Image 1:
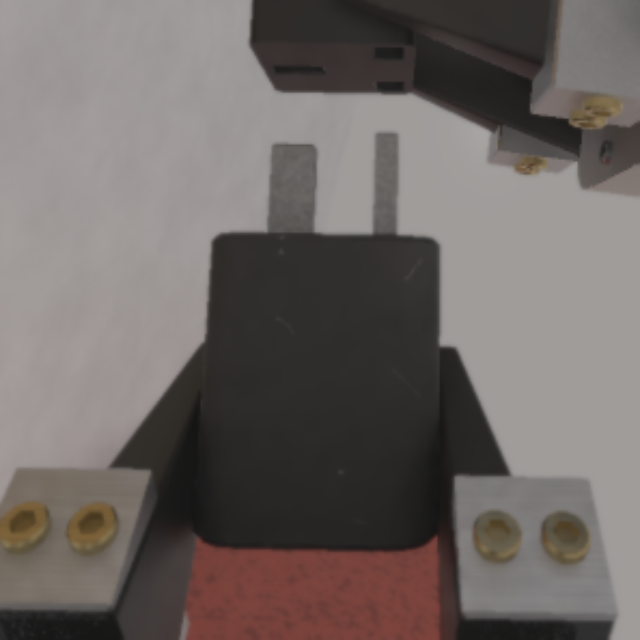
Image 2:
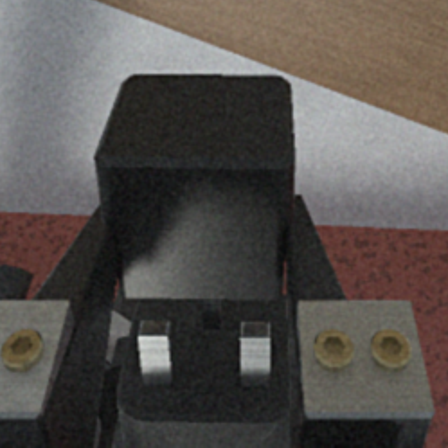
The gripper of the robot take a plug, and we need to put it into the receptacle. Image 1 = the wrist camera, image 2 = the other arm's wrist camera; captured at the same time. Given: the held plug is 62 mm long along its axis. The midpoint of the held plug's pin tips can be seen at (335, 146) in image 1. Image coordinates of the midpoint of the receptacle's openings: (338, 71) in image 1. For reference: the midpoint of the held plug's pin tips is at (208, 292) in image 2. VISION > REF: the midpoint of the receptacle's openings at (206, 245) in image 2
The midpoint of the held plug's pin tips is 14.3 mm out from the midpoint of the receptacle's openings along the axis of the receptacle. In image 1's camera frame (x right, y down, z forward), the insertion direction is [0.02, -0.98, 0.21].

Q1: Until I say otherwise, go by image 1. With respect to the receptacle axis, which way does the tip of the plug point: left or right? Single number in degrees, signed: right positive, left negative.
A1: 0
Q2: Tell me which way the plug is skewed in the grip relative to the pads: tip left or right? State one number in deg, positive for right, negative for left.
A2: 0
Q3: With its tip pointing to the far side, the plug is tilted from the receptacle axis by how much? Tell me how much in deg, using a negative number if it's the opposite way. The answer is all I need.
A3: 0
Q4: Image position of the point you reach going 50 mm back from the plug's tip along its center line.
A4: (325, 435)
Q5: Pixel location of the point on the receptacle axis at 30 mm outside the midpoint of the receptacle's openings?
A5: (332, 232)
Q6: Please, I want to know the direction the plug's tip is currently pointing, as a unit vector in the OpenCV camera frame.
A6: [0.02, -0.98, 0.21]
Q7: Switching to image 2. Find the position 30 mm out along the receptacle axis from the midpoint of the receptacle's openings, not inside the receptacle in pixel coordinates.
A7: (210, 338)
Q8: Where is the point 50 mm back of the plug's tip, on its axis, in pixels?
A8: (213, 427)
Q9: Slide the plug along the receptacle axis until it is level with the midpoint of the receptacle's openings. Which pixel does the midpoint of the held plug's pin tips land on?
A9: (206, 245)
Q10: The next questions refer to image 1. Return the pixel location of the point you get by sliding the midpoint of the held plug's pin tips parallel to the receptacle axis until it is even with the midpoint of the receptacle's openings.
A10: (338, 71)
